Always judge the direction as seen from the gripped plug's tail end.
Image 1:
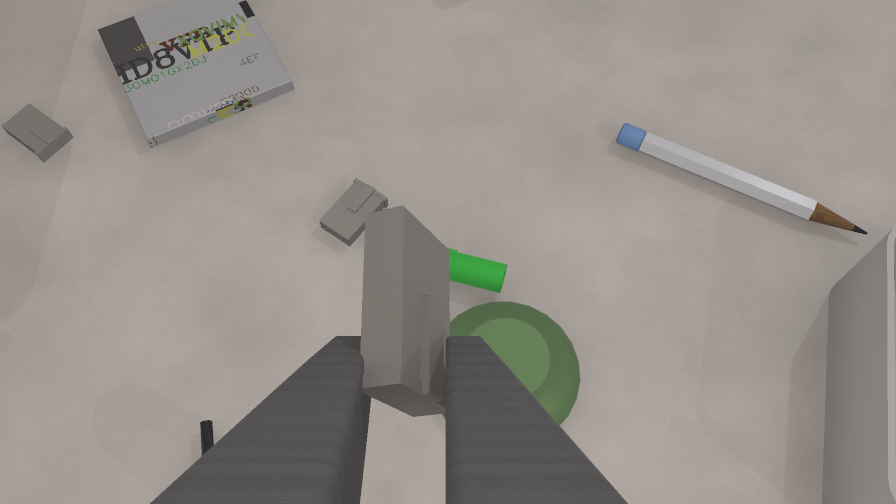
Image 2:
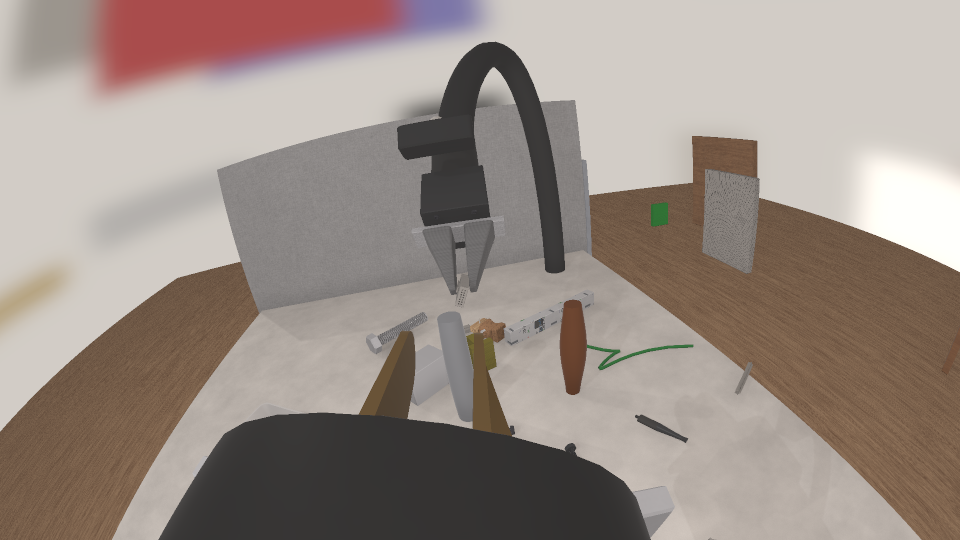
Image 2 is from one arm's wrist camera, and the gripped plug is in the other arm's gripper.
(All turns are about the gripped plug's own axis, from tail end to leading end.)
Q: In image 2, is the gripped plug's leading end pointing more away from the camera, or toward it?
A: toward

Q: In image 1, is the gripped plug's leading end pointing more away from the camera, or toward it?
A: away

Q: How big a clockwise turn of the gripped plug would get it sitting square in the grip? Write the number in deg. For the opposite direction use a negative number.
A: 23
